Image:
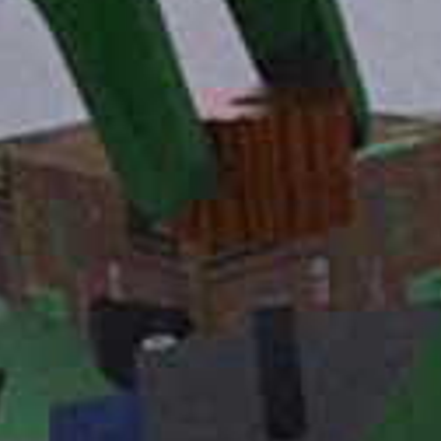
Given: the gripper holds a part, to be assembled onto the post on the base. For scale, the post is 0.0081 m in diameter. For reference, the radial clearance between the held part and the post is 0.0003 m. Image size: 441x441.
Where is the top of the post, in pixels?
(272, 300)

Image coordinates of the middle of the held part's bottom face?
(263, 221)

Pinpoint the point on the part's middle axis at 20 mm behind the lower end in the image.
(253, 119)

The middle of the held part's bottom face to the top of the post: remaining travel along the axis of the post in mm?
15.7 mm

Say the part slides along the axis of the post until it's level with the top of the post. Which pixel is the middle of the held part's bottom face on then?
(272, 300)

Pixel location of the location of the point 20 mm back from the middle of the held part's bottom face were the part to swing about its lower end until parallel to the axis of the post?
(252, 119)

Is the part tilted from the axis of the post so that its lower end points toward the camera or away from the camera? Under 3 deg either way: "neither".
neither

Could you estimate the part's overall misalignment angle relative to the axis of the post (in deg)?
0 deg
